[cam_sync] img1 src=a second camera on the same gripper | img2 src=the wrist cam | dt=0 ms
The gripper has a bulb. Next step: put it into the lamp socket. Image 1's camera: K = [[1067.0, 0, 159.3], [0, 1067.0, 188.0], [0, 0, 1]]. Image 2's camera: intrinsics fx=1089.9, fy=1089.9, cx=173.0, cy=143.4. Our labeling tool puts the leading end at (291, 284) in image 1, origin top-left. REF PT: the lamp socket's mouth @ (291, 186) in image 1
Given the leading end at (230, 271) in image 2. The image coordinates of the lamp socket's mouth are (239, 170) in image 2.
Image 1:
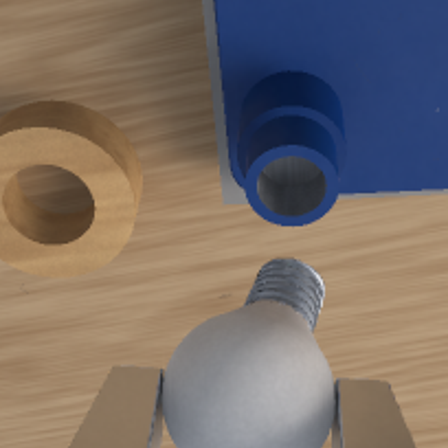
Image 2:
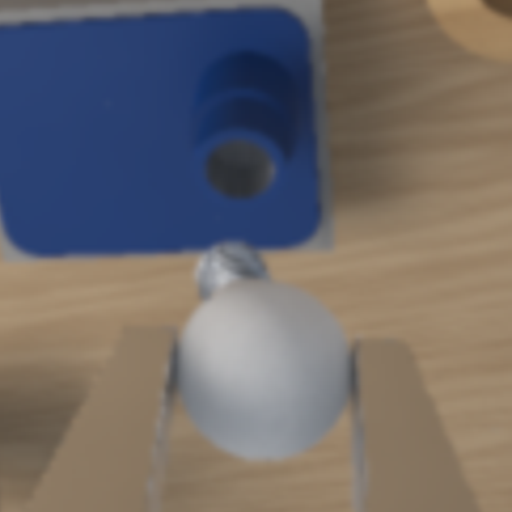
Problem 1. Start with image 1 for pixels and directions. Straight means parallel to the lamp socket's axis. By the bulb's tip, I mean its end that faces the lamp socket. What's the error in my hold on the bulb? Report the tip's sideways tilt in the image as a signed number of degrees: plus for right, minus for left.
14°
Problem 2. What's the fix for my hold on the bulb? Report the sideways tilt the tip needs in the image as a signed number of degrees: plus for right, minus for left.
-14°
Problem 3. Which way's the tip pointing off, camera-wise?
Toward the camera.
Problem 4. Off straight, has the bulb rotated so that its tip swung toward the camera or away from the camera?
Toward the camera
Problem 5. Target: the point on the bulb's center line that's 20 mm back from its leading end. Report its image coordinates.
(260, 364)
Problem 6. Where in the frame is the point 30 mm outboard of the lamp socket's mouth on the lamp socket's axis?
(292, 275)
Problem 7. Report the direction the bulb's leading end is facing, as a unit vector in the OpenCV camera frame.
[0.33, -0.55, 0.77]
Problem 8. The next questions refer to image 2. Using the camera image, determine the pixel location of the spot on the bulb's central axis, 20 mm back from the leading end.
(253, 340)
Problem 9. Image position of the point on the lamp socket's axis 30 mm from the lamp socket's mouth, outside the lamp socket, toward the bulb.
(230, 261)
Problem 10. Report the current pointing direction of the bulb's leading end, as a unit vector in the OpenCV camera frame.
[-0.13, -0.42, 0.90]
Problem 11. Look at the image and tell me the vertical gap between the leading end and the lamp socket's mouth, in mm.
33
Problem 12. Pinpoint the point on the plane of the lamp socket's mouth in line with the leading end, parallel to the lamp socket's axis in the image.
(240, 170)
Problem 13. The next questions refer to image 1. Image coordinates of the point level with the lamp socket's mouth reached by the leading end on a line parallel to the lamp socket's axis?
(291, 186)
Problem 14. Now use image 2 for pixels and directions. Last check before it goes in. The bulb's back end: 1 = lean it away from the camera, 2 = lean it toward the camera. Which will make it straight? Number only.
1
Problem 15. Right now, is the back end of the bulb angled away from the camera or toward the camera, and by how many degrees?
Toward the camera, 6 degrees
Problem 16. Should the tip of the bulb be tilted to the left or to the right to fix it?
The tip should be tilted to the right.
